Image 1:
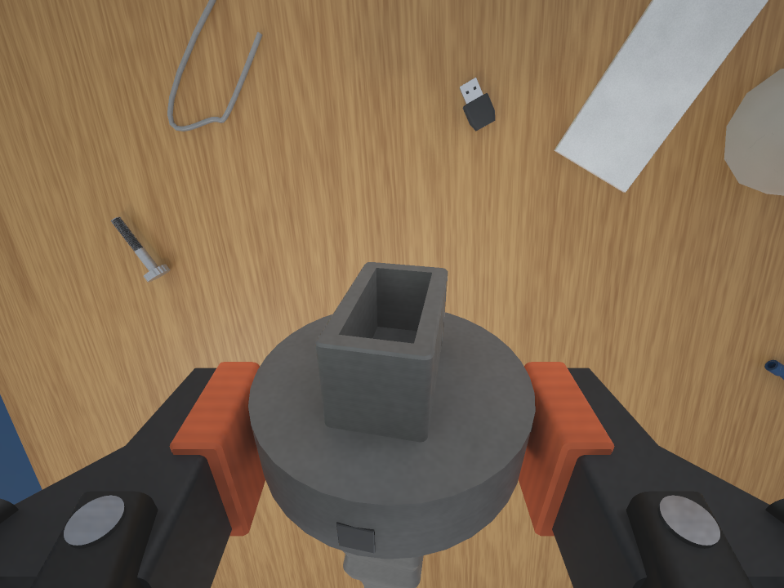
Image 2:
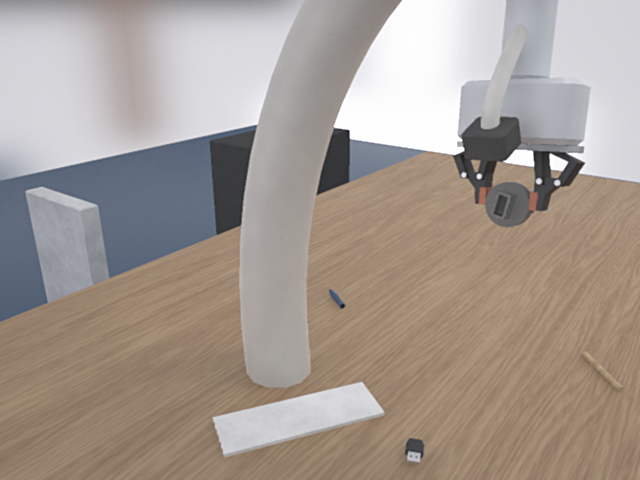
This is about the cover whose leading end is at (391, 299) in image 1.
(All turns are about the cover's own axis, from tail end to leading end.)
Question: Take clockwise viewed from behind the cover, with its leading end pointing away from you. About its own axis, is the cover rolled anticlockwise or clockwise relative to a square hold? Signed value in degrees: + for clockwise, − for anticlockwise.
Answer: -11
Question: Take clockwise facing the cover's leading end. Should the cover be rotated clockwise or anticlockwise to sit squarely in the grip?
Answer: Anticlockwise
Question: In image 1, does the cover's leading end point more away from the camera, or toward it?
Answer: Toward
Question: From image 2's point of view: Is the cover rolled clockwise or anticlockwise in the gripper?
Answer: Clockwise
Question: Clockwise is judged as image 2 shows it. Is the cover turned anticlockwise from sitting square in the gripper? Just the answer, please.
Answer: No
